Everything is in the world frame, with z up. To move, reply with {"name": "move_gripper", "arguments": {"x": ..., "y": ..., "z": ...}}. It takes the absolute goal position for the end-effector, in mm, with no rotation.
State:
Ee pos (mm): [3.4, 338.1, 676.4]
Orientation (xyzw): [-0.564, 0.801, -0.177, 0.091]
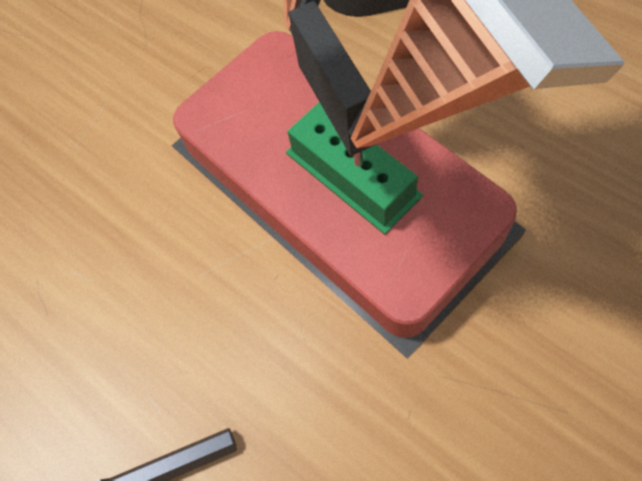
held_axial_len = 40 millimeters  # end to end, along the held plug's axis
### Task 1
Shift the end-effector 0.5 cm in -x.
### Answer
{"name": "move_gripper", "arguments": {"x": -1.6, "y": 338.1, "z": 676.4}}
